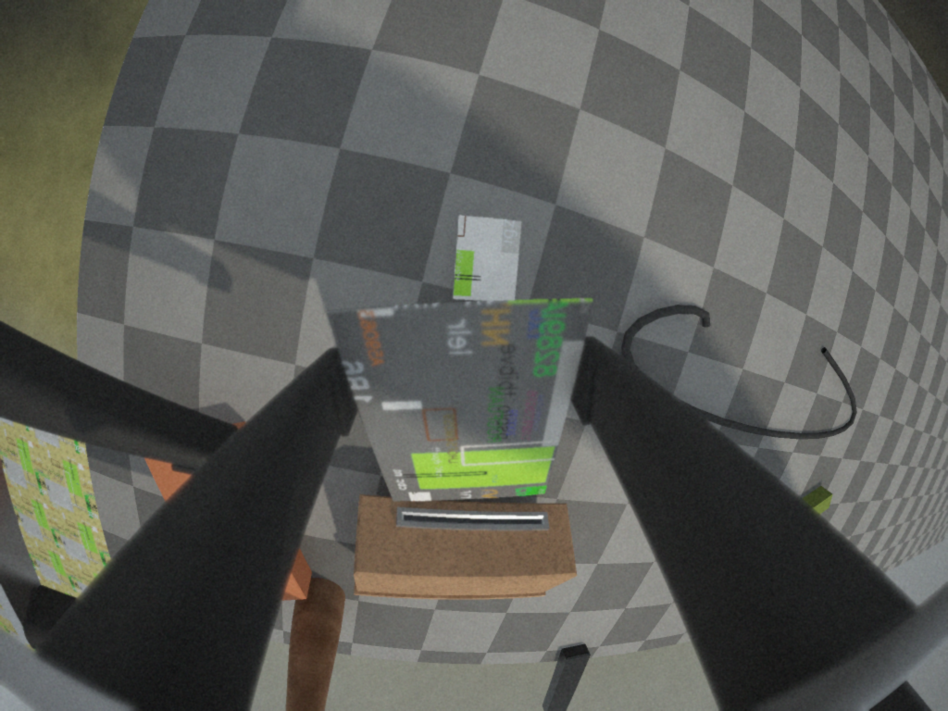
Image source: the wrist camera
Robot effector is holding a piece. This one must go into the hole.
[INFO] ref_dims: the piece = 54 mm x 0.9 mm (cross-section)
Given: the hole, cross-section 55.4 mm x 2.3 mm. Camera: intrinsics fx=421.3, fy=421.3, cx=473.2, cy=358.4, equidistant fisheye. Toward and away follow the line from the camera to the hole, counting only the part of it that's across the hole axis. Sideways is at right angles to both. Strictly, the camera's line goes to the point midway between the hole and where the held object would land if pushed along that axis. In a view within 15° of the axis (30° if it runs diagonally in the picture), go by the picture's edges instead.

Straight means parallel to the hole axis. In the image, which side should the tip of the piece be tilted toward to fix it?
Left
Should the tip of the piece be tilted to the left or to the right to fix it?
The tip should be tilted to the left.
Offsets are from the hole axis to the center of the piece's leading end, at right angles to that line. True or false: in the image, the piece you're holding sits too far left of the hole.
True
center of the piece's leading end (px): (468, 498)
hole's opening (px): (475, 520)
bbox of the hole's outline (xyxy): [403, 513, 542, 523]
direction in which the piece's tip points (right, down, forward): [0.01, 0.70, 0.71]
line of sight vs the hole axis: 23°
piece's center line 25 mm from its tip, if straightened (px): (485, 468)
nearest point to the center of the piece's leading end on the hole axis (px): (485, 505)
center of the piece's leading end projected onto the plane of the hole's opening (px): (460, 512)
